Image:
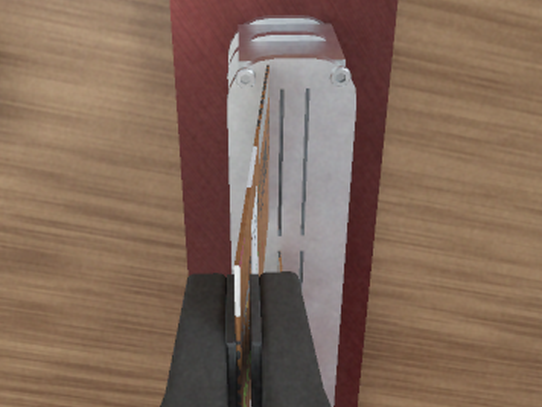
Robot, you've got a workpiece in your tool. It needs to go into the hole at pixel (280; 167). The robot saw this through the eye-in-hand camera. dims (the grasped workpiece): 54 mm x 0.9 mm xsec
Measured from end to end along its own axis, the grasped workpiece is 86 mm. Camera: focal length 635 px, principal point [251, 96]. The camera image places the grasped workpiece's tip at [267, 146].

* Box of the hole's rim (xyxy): [277, 92, 284, 233]
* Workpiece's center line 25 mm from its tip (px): [262, 192]
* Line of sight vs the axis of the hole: 33°
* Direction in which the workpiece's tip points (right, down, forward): [0.08, -0.43, 0.90]
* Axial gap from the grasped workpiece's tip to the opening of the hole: 1.7 mm
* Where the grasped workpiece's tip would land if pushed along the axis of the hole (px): [267, 143]
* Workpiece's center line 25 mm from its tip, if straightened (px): [272, 193]
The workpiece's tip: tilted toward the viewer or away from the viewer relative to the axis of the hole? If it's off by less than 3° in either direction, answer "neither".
neither
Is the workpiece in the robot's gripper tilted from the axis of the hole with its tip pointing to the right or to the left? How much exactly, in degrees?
6° right
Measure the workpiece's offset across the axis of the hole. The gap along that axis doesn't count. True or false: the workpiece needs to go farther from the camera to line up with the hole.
True
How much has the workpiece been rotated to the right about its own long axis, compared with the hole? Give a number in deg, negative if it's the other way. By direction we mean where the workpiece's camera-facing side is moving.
0
